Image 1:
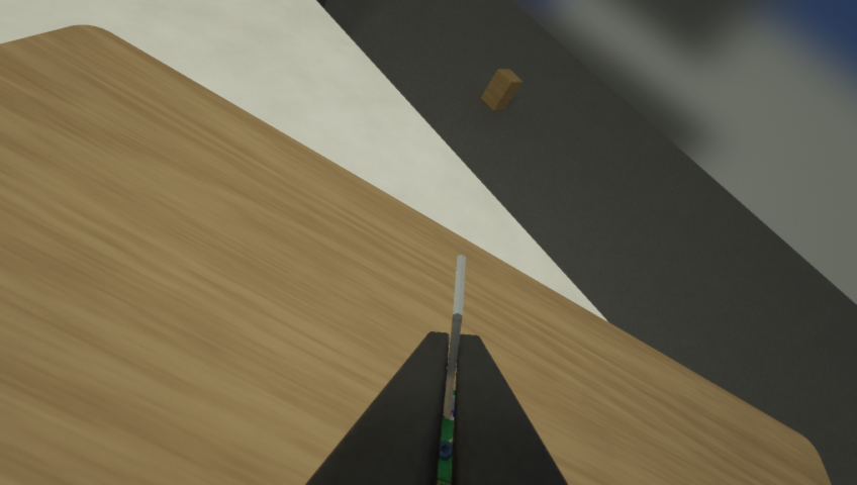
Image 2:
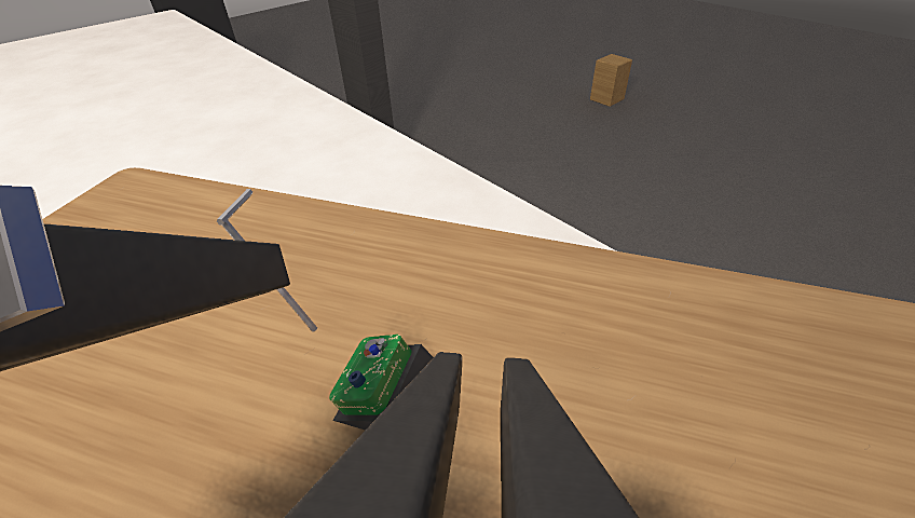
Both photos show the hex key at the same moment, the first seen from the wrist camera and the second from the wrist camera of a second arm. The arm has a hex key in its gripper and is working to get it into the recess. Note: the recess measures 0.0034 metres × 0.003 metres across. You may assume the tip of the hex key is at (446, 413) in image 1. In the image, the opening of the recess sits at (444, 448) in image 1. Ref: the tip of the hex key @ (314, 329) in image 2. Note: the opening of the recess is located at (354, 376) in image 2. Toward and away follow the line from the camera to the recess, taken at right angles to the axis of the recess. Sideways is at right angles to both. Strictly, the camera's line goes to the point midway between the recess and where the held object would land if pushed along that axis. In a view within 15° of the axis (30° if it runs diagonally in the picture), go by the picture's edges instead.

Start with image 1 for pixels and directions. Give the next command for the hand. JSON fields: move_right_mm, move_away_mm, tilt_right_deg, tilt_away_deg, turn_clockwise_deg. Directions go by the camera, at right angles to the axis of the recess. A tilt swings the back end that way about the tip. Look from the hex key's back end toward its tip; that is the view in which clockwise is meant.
{"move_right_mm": 0.2, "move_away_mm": -0.4, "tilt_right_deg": -1, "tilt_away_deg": 0, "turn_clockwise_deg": 11}
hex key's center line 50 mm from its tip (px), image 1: (455, 335)
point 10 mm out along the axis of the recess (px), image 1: (445, 438)
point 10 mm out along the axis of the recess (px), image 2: (342, 362)
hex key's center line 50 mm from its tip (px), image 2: (240, 241)
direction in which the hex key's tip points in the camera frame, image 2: [0.42, 0.75, 0.51]
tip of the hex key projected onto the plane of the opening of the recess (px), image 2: (354, 375)
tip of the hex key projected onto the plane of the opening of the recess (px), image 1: (444, 447)
